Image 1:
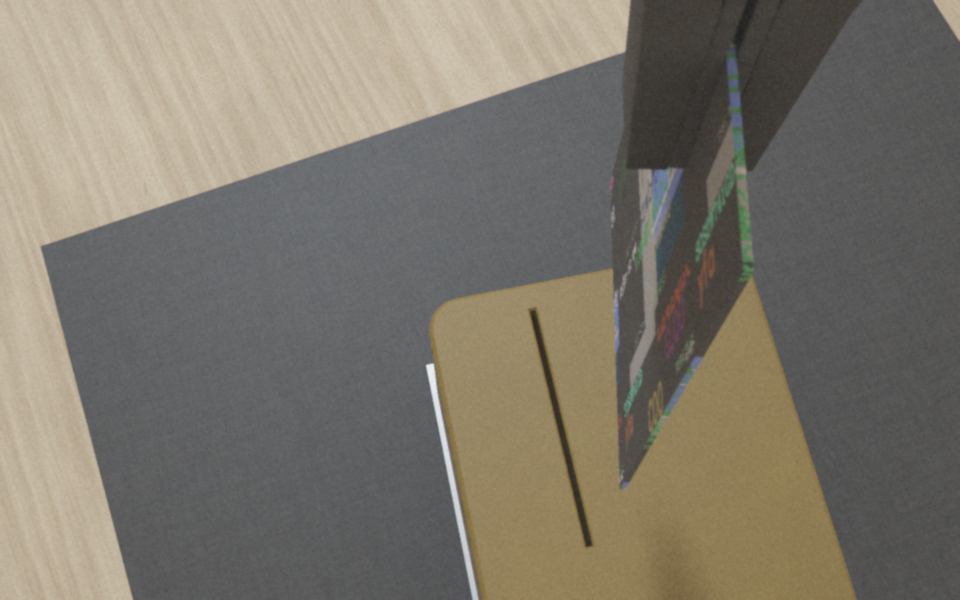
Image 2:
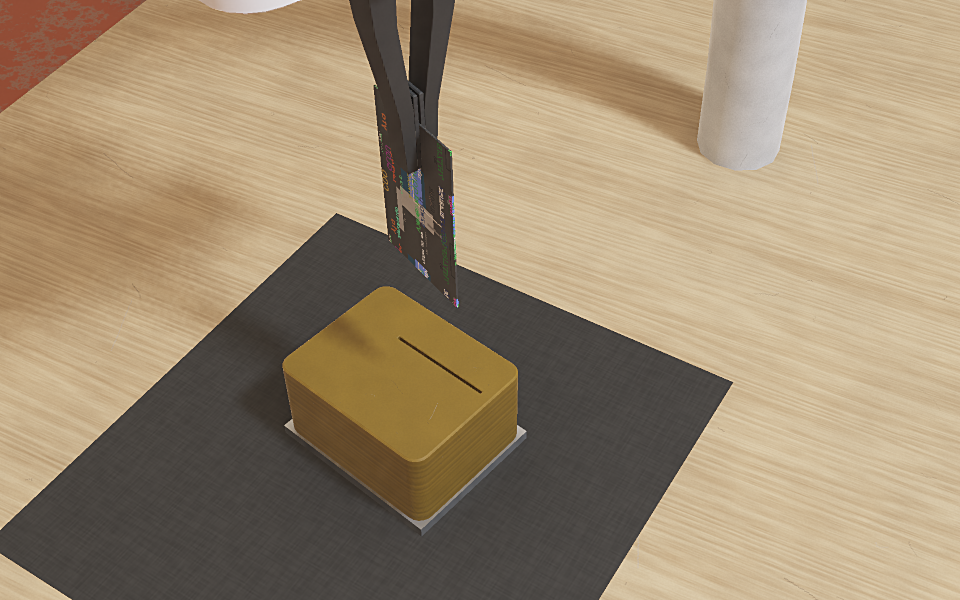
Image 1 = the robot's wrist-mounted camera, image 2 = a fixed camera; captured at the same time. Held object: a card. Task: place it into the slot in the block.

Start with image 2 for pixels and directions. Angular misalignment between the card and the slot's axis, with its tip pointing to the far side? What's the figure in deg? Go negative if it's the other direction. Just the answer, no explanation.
0
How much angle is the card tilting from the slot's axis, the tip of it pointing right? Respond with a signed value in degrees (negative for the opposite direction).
0
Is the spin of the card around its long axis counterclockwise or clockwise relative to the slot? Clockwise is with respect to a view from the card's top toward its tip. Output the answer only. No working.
Clockwise
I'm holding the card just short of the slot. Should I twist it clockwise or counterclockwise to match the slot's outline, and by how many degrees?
Counterclockwise, 13 degrees.
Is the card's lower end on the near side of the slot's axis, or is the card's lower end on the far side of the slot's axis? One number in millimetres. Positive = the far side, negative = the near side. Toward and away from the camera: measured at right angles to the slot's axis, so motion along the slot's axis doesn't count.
-1.7
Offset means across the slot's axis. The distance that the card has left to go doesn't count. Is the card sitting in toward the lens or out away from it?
in
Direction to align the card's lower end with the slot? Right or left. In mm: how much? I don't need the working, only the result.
Right, 5.3 mm
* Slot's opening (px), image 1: (559, 423)
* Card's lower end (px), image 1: (617, 328)
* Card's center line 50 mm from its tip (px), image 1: (666, 187)
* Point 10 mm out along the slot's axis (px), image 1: (562, 410)
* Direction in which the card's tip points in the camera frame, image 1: [-0.01, 0.37, 0.93]
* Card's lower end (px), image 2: (422, 272)
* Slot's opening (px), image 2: (438, 363)
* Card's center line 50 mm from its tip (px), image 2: (416, 186)
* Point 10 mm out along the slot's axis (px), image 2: (438, 350)
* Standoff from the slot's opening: 63.4 mm
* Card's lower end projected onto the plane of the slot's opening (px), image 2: (428, 367)
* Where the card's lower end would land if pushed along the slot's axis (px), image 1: (584, 429)
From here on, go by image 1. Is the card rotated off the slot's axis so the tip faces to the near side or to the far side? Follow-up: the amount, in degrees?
0 degrees
